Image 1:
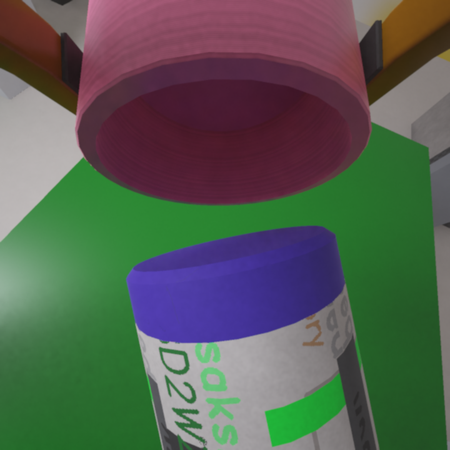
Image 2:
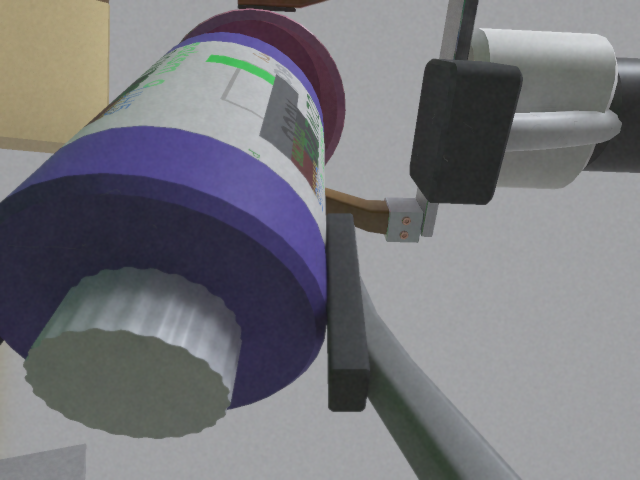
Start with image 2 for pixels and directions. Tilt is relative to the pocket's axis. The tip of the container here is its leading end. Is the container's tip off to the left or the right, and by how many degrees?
The right, 11°
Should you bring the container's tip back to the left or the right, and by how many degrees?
The left, 11°
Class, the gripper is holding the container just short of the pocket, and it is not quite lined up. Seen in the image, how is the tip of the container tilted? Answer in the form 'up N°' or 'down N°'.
up 10°
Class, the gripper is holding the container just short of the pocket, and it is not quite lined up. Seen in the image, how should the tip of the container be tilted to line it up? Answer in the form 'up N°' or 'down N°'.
down 10°
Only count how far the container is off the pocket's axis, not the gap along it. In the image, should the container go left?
No
